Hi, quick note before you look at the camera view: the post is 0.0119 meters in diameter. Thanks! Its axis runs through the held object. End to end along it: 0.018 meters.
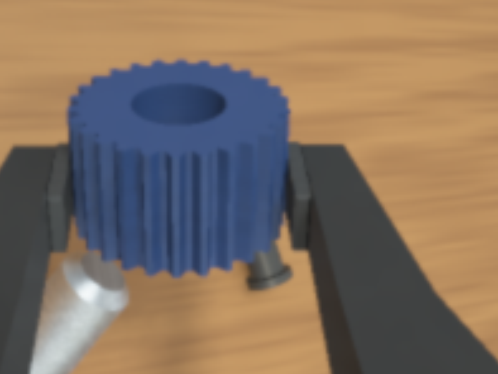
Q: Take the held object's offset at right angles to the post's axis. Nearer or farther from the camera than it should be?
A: nearer
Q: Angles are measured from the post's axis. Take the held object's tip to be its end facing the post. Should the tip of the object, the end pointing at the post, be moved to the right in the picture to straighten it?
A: No
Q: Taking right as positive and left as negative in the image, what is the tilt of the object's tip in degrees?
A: 32.6°
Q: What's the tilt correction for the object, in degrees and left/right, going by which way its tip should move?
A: 32.6° left
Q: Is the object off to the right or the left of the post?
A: It's off to the right.
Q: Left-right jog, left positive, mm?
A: 4 mm
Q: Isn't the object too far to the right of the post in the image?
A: Yes
